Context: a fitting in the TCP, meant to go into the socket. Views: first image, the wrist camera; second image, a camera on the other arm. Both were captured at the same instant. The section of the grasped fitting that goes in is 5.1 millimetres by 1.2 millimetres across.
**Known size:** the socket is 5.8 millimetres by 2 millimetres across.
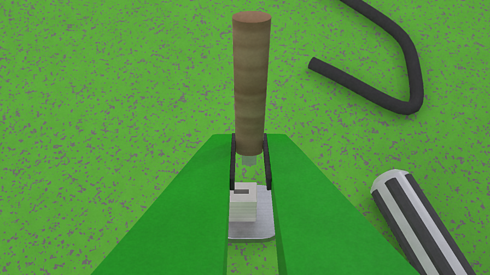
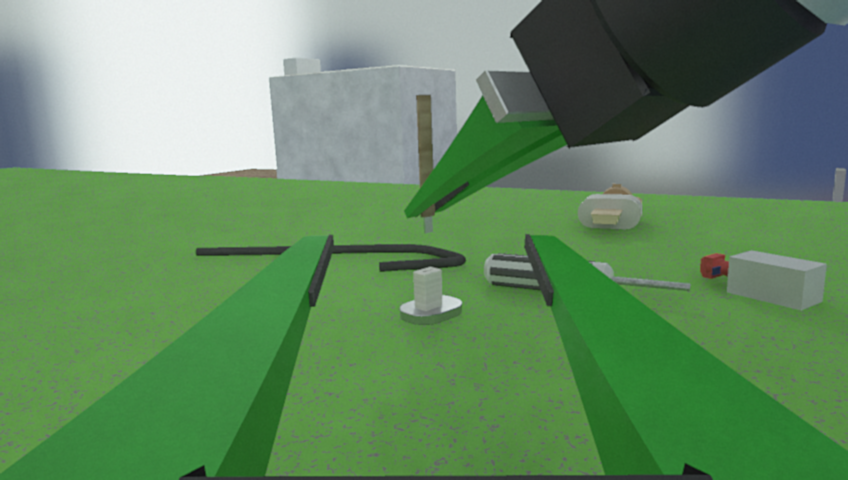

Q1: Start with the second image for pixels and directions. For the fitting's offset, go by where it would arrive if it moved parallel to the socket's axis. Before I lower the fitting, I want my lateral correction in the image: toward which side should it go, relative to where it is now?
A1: The left.
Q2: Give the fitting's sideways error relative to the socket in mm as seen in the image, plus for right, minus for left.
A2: +1 mm
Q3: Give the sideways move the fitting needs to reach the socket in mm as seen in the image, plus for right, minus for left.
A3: -1 mm
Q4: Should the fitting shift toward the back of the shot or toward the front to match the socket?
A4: Toward the front
